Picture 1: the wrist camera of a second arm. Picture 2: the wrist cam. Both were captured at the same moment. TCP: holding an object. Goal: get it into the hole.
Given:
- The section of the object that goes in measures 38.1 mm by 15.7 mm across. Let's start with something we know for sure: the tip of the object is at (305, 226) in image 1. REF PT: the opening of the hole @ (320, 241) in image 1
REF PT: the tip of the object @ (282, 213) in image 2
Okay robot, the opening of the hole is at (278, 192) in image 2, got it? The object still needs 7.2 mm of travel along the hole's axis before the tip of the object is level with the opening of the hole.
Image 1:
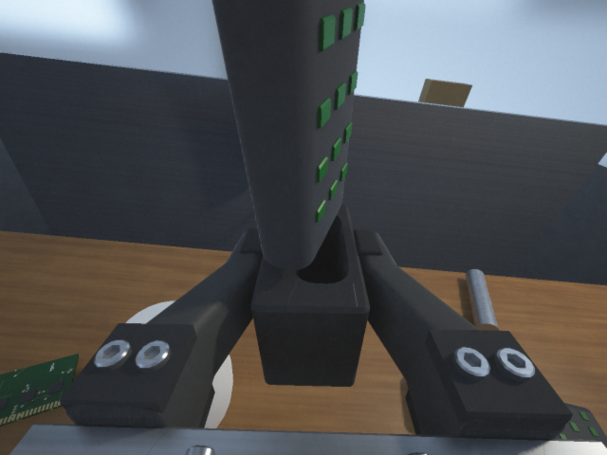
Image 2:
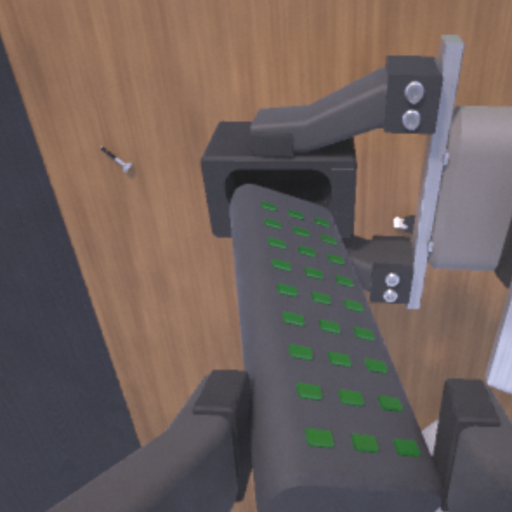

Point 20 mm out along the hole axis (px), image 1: (322, 189)
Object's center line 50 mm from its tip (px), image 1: (302, 41)
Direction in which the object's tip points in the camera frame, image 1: [0.02, 0.71, 0.70]
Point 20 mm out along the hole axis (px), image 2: (274, 217)
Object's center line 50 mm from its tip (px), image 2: (302, 290)
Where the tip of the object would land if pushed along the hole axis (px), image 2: (283, 205)
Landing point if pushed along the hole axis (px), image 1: (306, 243)
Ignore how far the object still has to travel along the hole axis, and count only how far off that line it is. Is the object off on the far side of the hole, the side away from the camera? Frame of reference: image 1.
No
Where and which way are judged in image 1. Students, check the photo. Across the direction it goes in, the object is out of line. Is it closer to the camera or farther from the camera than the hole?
Closer
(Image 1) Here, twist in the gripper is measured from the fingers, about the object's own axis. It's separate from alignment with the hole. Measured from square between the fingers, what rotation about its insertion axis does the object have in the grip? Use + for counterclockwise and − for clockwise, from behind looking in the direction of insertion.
-22°
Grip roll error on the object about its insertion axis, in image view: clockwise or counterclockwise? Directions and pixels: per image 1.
clockwise
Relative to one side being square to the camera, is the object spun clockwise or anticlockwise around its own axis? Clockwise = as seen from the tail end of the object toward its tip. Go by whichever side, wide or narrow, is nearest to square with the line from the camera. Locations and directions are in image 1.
Clockwise
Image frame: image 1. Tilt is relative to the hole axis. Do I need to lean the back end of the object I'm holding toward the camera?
No.
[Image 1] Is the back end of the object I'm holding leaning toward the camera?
Yes.
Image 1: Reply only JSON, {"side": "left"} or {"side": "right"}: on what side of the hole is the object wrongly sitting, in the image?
{"side": "left"}
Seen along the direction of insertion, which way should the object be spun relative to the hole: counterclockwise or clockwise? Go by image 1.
It should be spun counterclockwise.
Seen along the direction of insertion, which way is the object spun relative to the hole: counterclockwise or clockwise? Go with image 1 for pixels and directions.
It's spun clockwise.
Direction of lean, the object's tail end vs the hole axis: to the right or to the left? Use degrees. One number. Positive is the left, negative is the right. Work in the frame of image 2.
-10
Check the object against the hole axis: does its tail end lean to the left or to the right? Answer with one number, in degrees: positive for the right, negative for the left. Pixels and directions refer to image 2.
+10
